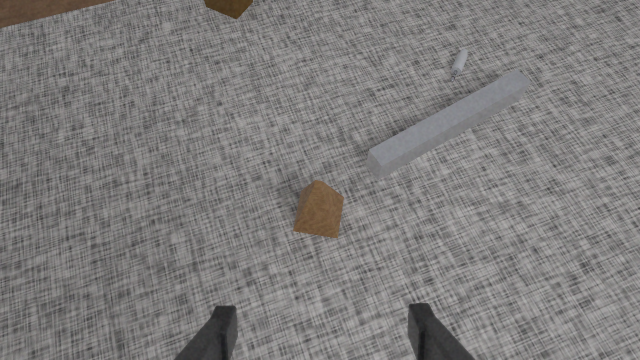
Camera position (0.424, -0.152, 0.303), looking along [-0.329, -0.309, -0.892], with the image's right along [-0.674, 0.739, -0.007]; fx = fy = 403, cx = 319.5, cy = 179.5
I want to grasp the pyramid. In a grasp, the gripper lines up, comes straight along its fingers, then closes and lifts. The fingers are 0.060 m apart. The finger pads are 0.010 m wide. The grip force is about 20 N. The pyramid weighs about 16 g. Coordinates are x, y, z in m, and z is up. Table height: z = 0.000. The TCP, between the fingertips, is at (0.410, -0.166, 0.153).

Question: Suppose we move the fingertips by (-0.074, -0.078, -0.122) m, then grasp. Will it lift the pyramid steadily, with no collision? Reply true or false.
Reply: true
